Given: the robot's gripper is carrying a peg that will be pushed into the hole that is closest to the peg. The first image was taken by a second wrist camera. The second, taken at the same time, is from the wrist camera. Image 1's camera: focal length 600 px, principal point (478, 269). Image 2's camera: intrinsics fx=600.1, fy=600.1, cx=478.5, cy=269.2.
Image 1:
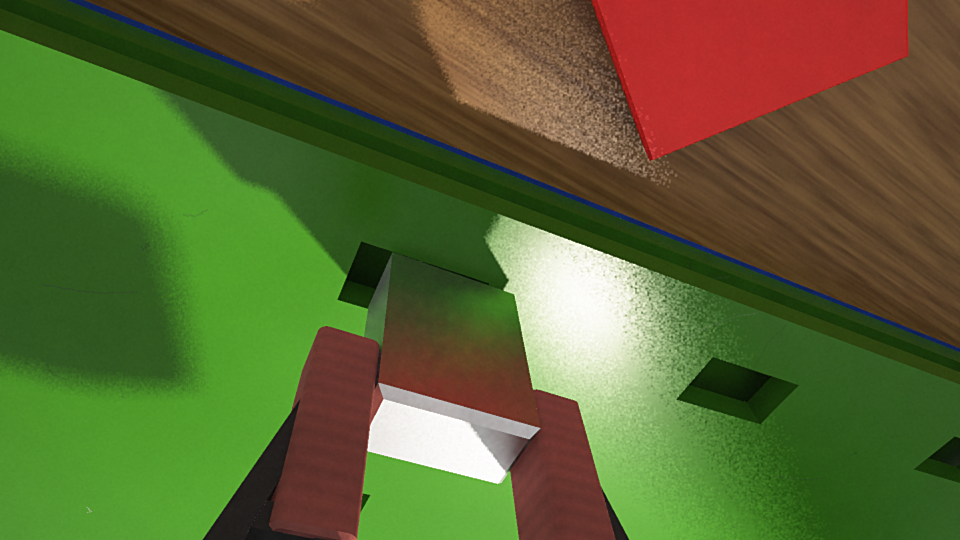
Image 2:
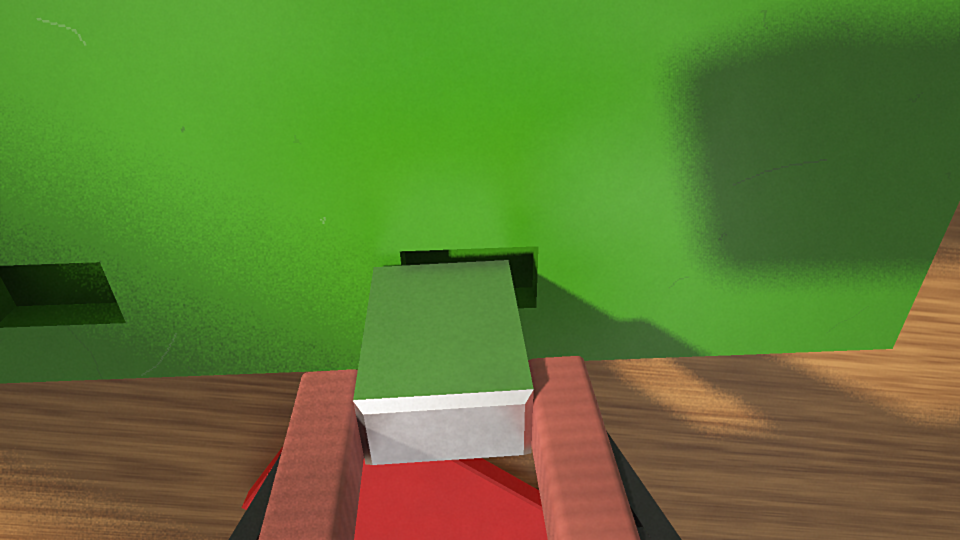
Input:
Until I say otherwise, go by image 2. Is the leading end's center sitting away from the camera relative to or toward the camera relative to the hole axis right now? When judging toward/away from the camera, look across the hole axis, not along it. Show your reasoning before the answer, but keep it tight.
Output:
Image 2: leading end at (443, 288), hole at (470, 280)
Image 1: leading end at (441, 296), hole at (413, 291)
Let g be the gap along the axis, d the offset away from image 2's camera, and s the offset to the right in image 2
s ≈ -4.6 mm
In image 2 it looks 1.2 mm out along the axis: 0.56 g + 0.83 d + 0.03 s = 1.2
In image 1 it looks 0.8 mm out along the axis: 0.59 g - 0.74 d - 0.33 s = 0.8
Solving: g = 0.4 mm, d = 1.3 mm
Answer: Away
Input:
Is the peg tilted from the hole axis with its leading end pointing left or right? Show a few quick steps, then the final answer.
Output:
Leading end at (443, 288)
30 mm back along its center line: (446, 421)
If it were straight, that would be at (438, 420)
The difference has a component of 7.6 px right
At about 7.77 px/mm, that's 7.6 / 7.77 = 1.0 mm
Its tail end leans asin(1.0 / 30) = 2° that way, so its leading end points left
Answer: Left
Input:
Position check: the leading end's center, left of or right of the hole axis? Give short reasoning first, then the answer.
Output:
Leading end at (443, 288), hole at (470, 280)
Gap along the axis ≈ 0.5 mm
Pushed straight in, it lands at (443, 287)
Its miss has a component of 27.1 px left
Scale that way ≈ 5.85 px/mm
Offset = 27.1 / 5.85 = 4.6 mm
Answer: Left
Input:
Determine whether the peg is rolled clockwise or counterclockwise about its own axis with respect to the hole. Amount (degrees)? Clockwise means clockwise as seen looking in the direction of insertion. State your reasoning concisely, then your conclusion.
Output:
Across its leading end, its midline runs from (385, 291) to (500, 285)
Matched to the hole, that would run from (385, 291) to (500, 285)
So it's rolled about 0°
Answer: 0 degrees
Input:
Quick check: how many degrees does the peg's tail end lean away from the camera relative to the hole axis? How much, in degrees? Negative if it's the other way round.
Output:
0
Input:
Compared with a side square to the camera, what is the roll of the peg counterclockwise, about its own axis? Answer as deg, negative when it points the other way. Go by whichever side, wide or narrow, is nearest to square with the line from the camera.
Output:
2
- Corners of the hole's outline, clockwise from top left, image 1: (361, 241), (489, 283), (459, 335), (337, 299)
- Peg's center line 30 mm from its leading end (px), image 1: (444, 430)
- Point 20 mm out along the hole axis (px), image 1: (413, 373)
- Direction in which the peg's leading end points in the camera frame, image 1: [-0.06, -0.54, 0.84]
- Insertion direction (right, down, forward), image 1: [-0.09, -0.56, 0.82]
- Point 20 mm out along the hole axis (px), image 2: (473, 358)
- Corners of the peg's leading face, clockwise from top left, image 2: (382, 268), (500, 262), (500, 307), (388, 313)
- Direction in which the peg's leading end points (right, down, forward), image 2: [-0.06, -0.54, 0.84]
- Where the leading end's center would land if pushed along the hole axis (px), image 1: (441, 294)
